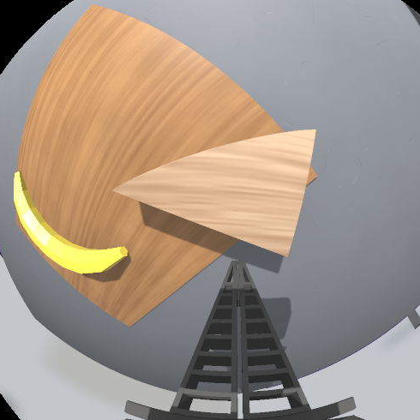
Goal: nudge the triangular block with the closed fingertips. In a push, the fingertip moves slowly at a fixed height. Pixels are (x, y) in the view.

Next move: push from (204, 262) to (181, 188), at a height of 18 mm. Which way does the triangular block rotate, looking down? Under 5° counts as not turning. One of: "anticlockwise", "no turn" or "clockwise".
clockwise
